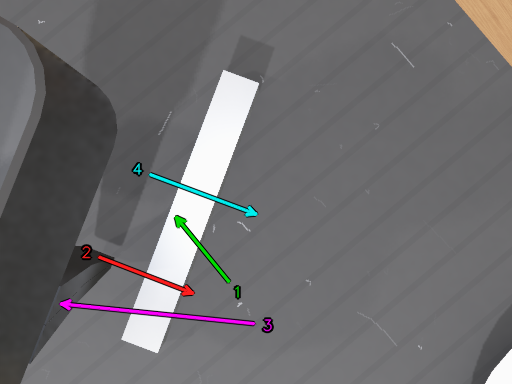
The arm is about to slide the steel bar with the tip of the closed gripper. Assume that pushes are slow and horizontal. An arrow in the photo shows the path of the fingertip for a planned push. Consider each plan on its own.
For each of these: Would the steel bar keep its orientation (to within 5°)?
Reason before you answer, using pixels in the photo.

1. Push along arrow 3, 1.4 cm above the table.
Center of mass: (193, 210)
Path: (253, 323) to (61, 303)
Looking along the push, its line passes 5.4 cm left of the center of mass.
Pushing on the left turns it clockwise.
Answer: No.

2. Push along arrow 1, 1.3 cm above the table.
Center of mass: (193, 210)
Path: (228, 281) to (176, 217)
Looking along the push, its line passes 0.9 cm left of the center of mass.
Pushing on the left turns it clockwise.
Answer: No.

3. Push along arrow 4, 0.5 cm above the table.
Center of mass: (193, 210)
Path: (150, 174) to (255, 213)
Looking along the push, its line passes 0.9 cm left of the center of mass.
Pushing on the left turns it clockwise.
Answer: No.
